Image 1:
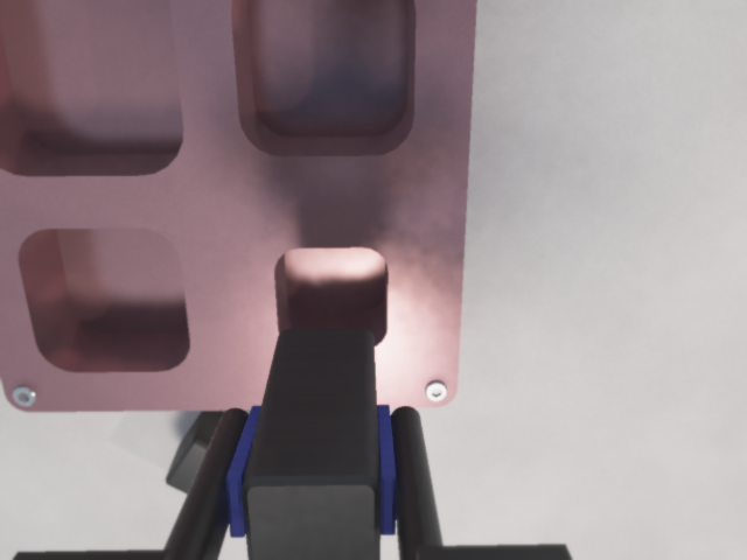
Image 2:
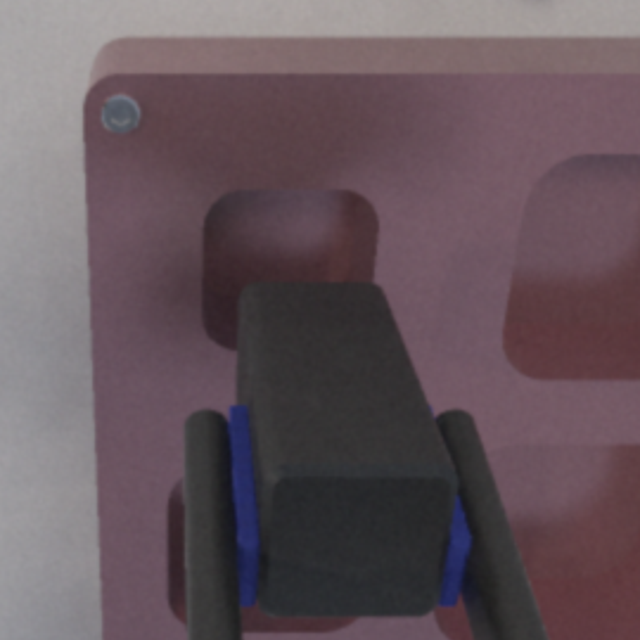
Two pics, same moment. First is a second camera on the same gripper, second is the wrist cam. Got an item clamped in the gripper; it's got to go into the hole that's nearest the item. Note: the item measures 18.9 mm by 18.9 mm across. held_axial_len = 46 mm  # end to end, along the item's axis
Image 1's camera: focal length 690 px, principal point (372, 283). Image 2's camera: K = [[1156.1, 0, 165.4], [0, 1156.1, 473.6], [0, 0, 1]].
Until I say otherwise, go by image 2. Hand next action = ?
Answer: It's lined up and straight, so push it straight in.

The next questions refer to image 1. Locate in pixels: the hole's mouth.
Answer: (332, 301)

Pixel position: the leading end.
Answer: (327, 368)

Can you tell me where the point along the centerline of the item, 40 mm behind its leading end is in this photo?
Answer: (315, 505)

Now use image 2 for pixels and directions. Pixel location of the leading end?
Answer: (307, 345)

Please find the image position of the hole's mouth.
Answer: (288, 273)

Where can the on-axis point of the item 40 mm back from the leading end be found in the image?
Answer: (347, 515)

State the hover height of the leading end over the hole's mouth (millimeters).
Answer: 29.1 mm

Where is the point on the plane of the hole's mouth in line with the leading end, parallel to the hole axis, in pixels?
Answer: (288, 262)

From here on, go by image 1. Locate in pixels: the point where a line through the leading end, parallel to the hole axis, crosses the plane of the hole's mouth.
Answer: (332, 307)
